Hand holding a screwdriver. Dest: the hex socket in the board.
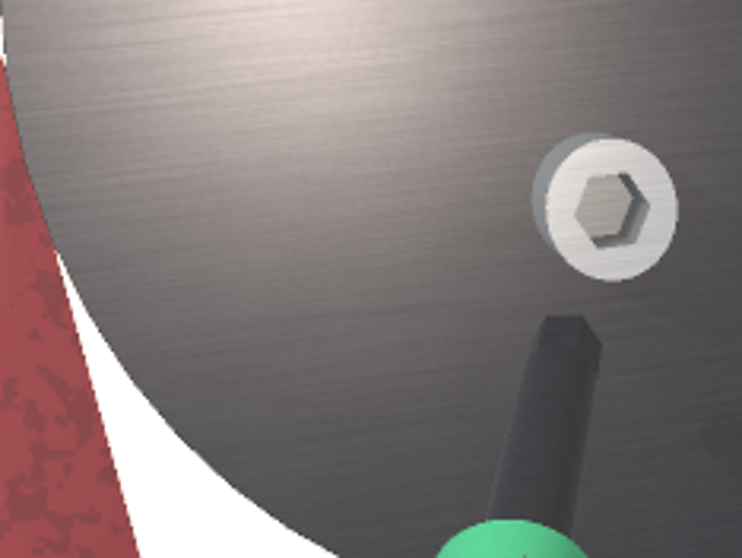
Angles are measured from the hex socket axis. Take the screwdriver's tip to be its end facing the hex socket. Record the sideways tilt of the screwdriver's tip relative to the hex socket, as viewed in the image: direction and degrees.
Right, 15°
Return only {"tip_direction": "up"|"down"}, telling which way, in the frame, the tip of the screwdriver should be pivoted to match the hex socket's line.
{"tip_direction": "down"}
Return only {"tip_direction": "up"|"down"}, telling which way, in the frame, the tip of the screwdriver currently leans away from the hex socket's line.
{"tip_direction": "up"}
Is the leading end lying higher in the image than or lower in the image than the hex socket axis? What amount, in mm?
14 mm lower
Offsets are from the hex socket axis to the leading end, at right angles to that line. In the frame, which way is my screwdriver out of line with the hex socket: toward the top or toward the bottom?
bottom
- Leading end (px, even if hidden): [566, 343]
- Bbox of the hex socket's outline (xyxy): [575, 173, 648, 248]
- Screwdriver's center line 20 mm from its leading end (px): [551, 421]
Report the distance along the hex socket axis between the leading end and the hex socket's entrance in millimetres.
Unclear from nearly end-on: about 0 to 9 mm. A side view would settle it.
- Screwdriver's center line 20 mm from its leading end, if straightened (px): [599, 380]
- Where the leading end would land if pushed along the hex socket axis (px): [557, 334]
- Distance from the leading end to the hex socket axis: 15 mm
